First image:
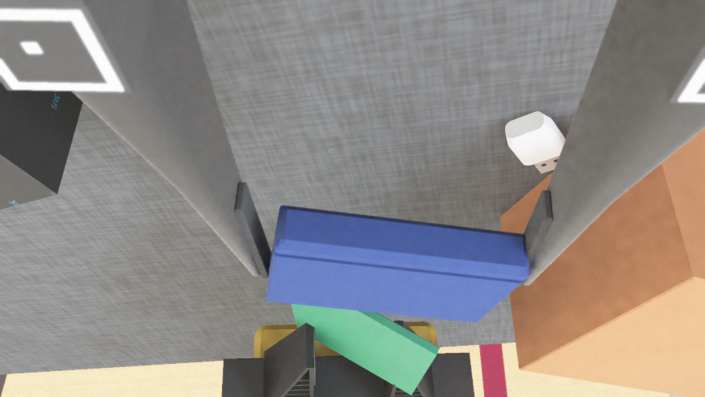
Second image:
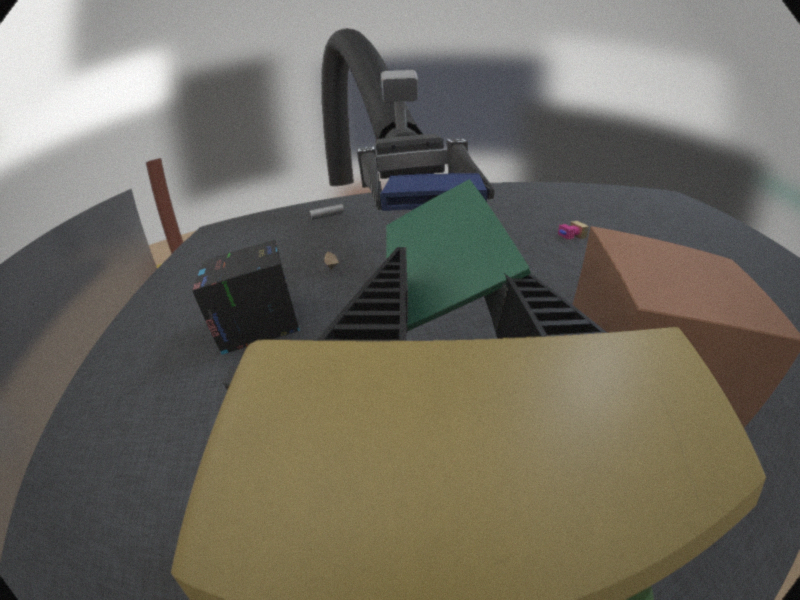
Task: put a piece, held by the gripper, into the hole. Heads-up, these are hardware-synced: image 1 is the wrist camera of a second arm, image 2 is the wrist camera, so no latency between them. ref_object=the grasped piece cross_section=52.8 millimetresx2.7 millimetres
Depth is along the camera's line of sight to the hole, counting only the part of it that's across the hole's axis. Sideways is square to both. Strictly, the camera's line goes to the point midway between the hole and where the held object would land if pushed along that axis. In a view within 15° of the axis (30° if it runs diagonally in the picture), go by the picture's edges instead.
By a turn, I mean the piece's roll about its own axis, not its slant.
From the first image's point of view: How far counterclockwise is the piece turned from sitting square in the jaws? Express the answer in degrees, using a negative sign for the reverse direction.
-32

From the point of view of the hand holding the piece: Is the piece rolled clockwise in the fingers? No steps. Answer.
No

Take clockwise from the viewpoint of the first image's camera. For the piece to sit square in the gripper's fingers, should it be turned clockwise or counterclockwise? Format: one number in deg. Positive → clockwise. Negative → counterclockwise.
-32
